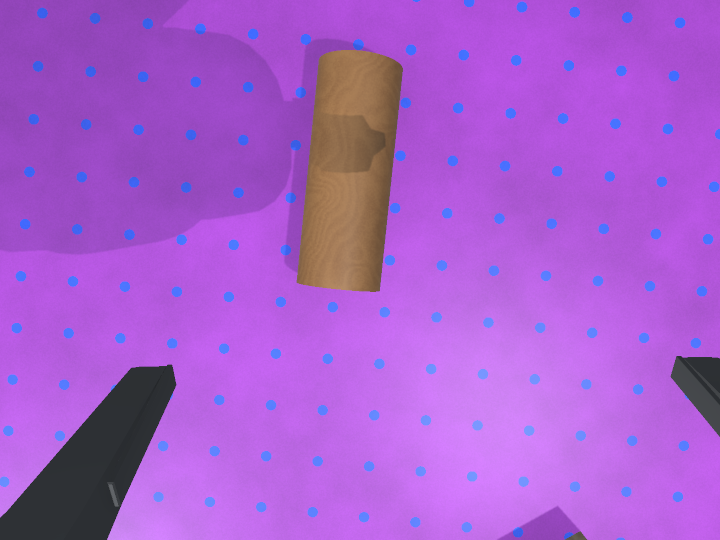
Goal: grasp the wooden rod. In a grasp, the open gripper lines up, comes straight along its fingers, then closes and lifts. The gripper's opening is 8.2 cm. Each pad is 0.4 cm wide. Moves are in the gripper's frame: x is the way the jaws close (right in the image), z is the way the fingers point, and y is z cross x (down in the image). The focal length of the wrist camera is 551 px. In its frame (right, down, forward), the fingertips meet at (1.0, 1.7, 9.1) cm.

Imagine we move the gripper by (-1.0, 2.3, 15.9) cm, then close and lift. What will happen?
It's held firmly, and lifts cleanly.
